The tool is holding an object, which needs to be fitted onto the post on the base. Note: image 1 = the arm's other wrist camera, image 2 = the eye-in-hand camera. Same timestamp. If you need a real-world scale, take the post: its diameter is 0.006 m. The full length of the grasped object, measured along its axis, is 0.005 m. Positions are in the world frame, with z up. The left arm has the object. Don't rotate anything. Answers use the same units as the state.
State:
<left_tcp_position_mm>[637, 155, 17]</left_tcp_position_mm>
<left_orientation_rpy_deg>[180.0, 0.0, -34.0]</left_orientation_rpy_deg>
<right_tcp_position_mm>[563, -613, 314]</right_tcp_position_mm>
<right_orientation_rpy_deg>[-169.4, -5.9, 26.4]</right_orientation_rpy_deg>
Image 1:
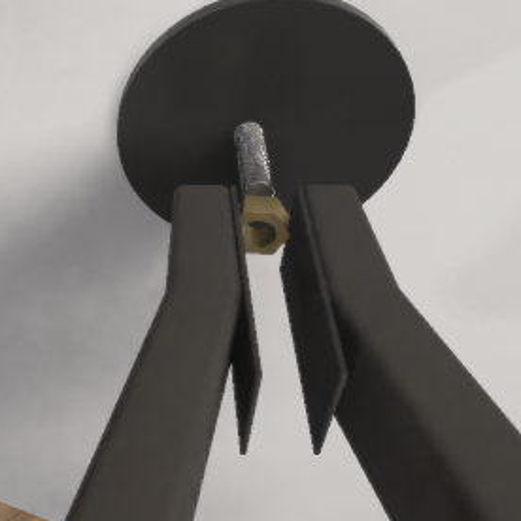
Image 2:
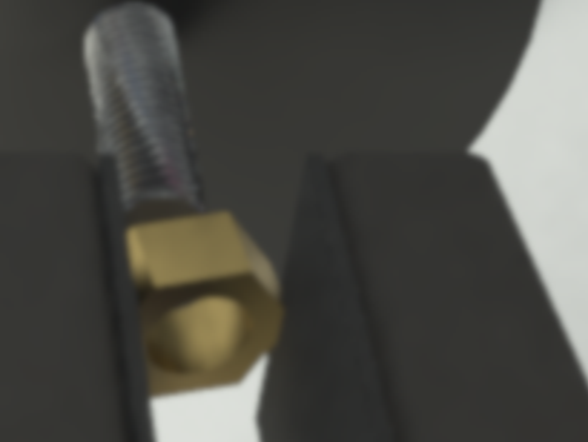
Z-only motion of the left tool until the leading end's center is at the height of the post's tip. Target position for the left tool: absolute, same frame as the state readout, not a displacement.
[637, 155, 12]
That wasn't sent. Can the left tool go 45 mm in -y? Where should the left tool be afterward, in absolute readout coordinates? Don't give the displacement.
[637, 110, 17]
